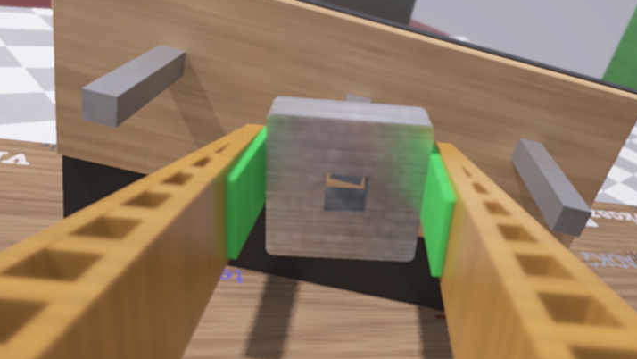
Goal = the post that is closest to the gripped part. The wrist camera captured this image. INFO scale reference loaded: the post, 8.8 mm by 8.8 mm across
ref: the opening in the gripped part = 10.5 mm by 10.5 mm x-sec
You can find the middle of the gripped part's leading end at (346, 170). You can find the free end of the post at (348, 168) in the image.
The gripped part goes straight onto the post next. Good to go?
No. Swing the gripped part's back end 3° left, pivoting on its leading end. Roll it 9° clockwise, as seen from its back end. Move the gripped part 0.7 mm right. Then slide it straight on.
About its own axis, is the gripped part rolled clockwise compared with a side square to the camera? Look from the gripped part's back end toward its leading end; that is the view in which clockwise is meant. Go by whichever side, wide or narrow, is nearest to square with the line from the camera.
Yes
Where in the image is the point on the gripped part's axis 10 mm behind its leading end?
(346, 188)
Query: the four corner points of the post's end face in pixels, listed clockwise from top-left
(336, 150), (368, 158), (360, 185), (329, 178)
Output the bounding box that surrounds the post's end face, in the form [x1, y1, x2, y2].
[329, 150, 368, 185]
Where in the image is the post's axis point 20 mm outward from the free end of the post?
(344, 205)
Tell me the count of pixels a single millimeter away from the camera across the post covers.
3.3
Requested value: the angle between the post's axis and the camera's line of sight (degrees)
26
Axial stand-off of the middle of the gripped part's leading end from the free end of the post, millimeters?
1.4 mm
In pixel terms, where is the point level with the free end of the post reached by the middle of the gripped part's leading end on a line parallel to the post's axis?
(346, 168)
